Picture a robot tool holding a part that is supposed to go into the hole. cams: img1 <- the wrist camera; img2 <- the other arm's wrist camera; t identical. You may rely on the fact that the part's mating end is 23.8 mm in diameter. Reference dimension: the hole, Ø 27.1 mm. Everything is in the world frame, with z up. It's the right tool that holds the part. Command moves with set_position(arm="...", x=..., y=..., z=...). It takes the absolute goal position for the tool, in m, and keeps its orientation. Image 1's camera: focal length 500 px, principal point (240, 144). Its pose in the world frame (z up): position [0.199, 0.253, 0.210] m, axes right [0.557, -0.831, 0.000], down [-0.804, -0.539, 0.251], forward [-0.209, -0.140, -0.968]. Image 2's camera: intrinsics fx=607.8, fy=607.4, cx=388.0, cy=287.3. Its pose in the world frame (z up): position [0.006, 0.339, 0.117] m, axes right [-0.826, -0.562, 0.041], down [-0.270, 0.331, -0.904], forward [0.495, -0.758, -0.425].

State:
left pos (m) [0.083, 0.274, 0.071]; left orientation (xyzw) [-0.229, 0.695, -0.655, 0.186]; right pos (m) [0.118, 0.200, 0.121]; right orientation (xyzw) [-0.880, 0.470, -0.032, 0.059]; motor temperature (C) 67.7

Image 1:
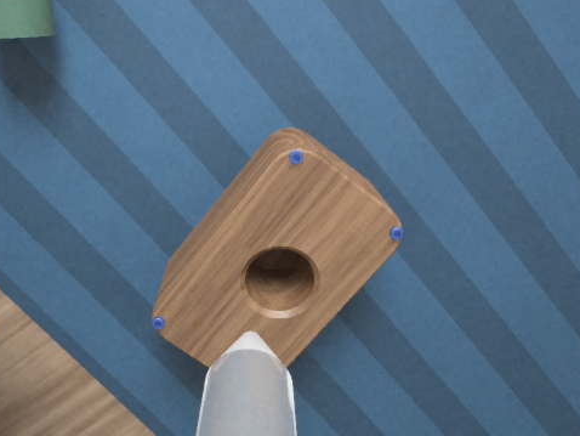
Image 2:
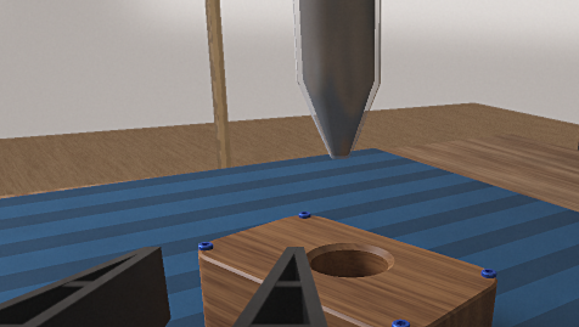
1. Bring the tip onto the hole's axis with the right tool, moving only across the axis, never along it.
set_position(arm="right", x=0.123, y=0.189, z=0.121)

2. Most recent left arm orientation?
[-0.229, 0.695, -0.655, 0.186]
